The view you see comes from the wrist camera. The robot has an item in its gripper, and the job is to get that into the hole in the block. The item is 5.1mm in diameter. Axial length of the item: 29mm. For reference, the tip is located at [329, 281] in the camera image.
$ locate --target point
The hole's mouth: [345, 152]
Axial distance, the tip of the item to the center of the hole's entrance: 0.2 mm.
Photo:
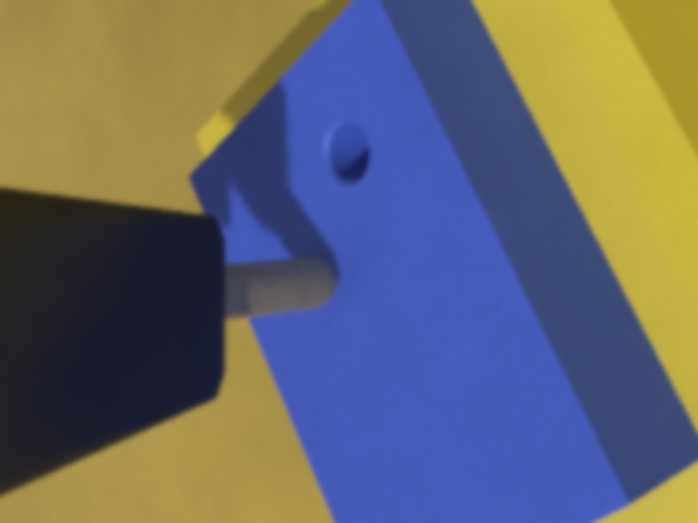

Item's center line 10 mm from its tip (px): [242, 290]
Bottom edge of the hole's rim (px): [349, 182]
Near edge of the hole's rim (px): [366, 149]
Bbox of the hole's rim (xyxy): [325, 123, 366, 181]
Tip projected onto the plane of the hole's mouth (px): [330, 280]
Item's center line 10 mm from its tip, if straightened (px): [239, 297]
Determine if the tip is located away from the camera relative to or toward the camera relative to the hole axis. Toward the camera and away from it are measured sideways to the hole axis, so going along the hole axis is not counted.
Away
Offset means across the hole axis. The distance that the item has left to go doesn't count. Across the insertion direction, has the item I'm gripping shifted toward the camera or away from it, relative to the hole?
It has shifted away from the camera.
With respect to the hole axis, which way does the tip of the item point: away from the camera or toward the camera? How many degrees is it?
Away, 3 degrees
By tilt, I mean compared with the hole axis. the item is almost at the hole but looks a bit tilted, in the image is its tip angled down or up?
its tip is angled down.
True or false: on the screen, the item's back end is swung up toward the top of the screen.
True
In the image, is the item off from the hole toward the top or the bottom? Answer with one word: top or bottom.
bottom
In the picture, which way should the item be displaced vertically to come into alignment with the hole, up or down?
Up
